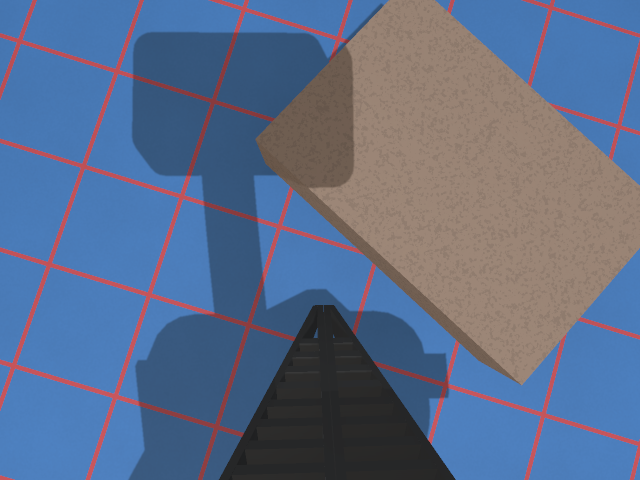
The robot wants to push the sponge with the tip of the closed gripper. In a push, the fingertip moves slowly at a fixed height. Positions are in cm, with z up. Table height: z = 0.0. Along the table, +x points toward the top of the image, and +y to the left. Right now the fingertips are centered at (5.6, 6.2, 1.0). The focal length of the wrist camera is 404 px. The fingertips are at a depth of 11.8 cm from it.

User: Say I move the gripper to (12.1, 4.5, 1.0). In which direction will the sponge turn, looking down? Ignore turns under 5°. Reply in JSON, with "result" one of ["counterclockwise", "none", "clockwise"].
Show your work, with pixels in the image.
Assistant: The push goes from (323, 314) to (380, 99).
In the image, it goes mostly up.
The center of mass is at (447, 185).
The push's line passes left of the center of mass.
Pushing up, left of the center of mass, turns it clockwise.
Answer: {"result": "clockwise"}
